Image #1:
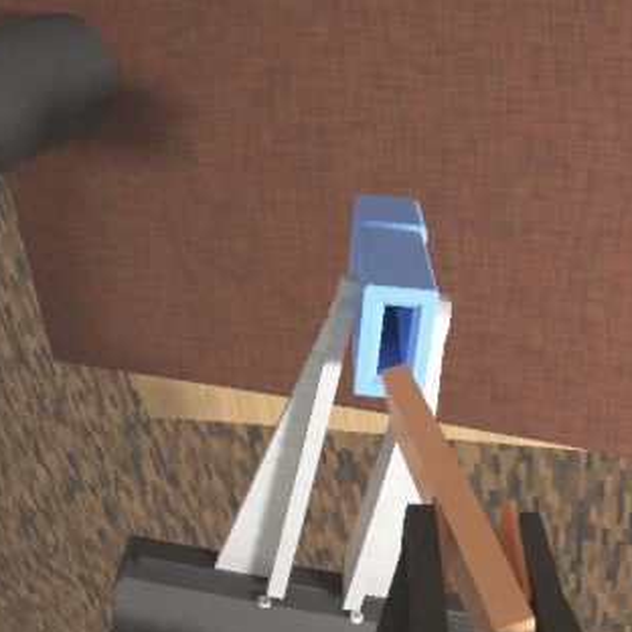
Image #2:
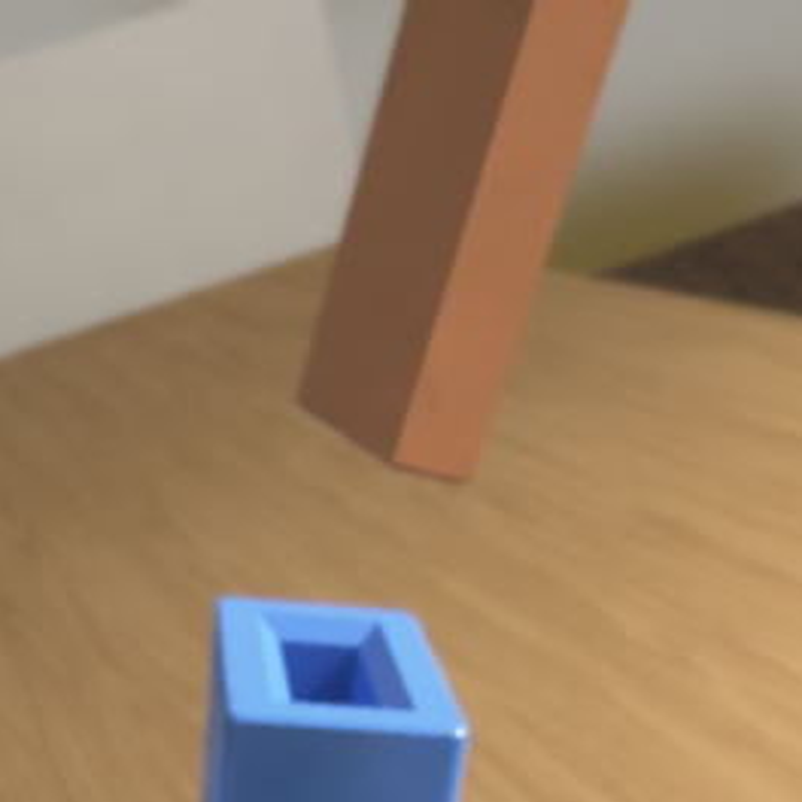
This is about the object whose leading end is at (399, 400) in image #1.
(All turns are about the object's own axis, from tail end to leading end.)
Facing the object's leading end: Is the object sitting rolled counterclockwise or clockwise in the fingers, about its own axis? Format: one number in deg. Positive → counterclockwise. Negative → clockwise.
-17
